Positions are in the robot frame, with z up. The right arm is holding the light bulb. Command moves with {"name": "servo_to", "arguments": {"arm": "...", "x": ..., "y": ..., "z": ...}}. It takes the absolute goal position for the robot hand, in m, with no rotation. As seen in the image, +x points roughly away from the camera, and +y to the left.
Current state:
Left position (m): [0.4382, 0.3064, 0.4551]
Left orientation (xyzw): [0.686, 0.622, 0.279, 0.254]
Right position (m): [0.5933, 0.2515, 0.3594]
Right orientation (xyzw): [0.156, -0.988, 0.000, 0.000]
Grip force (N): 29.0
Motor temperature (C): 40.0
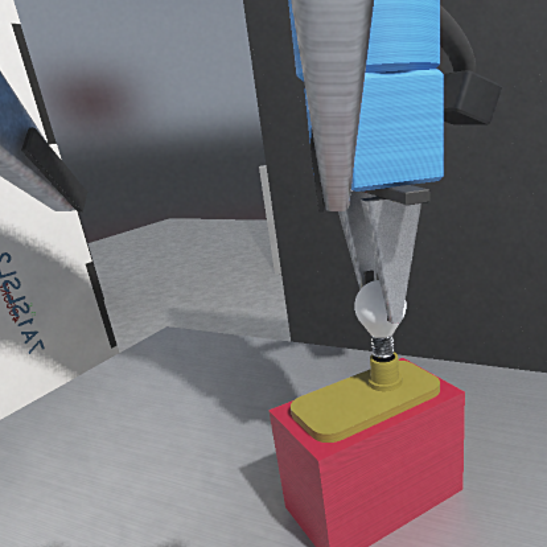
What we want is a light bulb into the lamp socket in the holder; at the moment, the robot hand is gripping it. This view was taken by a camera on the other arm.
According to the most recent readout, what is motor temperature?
40.0 C
